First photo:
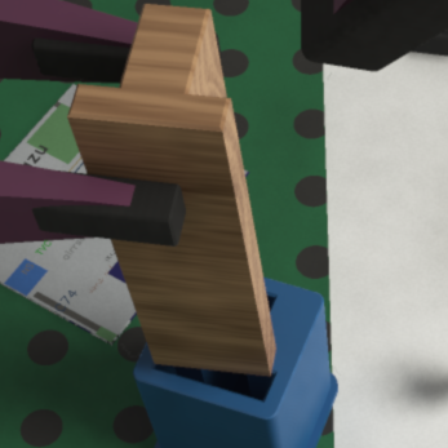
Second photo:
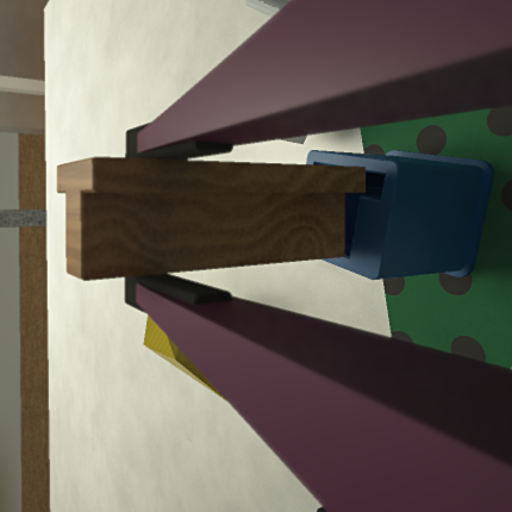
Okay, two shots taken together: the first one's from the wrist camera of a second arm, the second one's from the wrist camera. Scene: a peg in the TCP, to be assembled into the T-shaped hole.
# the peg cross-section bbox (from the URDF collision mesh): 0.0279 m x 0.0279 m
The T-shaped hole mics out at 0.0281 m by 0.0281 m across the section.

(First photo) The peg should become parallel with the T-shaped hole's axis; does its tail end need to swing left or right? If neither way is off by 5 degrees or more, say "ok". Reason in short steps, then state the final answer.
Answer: Tip at [223, 321]
50 mm back along its center line: [192, 190]
If it were straight, that would be at [195, 193]
The difference has a component of 2.8 px left
At about 4.9 px/mm, that's 2.8 / 4.9 = 0.6 mm
Its tail end leans asin(0.6 / 50) = 1° that way, so its tip points right
=> ok
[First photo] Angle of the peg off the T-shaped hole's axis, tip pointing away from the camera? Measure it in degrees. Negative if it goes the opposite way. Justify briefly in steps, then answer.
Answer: Tip at [223, 321]
50 mm back along its center line: [192, 190]
If it were straight, that would be at [195, 193]
The difference has a component of 3.4 px away from the camera
At about 3.96 px/mm, that's 3.4 / 3.96 = 0.9 mm
Its tail end leans asin(0.9 / 50) = 1° that way, so its tip points towards the camera
=> -1
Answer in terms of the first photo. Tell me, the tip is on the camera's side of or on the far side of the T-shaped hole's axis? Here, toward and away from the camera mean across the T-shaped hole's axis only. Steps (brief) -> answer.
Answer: The first photo: tip at [223, 321], T-shaped hole at [229, 335]
The second photo: tip at [329, 212], T-shaped hole at [339, 210]
Let g be the gap along the axis, d the offset away from the first photo's camera, and s the offset to the right in the first photo
s ≈ -0.6 mm
In the first photo it looks 3.6 mm out along the axis: 0.52 g + 0.85 d = 3.6
In the second photo it looks 3.0 mm out along the axis: 0.66 g - 0.25 d + 0.7 s = 3.0
Solving: g = 5.5 mm, d = 0.9 mm
=> far side
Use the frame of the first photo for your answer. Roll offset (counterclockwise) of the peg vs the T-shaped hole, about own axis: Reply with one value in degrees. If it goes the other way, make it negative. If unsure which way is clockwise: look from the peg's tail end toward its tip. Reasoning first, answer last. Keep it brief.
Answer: Across its tip, its midline runs from [169, 315] to [278, 327]
Matched to the T-shaped hole, that would run from [172, 306] to [275, 335]
So it's rolled about 11° counterclockwise
=> 11
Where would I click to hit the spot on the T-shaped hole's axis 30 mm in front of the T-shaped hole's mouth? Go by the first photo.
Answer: [214, 266]
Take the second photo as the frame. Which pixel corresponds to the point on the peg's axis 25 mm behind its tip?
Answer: [270, 213]
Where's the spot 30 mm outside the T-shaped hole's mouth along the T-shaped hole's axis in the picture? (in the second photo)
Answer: [269, 211]
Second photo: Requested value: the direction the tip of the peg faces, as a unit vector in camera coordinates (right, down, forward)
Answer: [0.88, -0.01, 0.47]
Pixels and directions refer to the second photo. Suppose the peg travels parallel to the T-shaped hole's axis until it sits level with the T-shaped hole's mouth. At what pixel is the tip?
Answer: [341, 212]
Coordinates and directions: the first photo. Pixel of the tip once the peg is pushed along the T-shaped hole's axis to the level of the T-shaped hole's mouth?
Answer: [226, 333]
